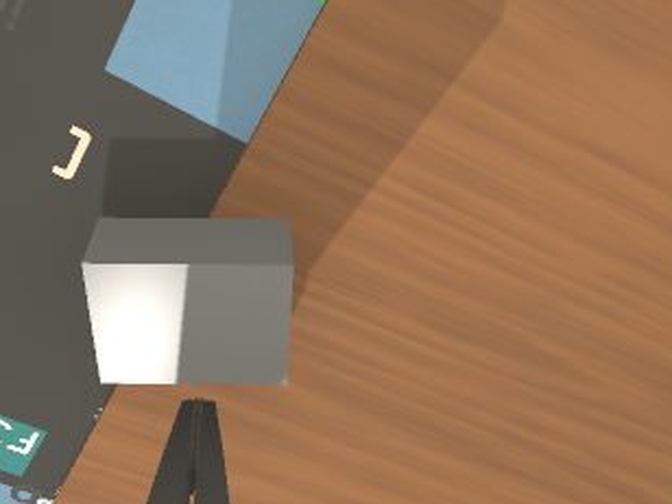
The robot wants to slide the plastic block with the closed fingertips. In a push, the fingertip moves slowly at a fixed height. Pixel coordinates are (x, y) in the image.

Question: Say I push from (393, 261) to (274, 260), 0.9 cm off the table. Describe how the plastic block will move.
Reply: It slides, and turns counterclockwise by about 5° (seen from above).
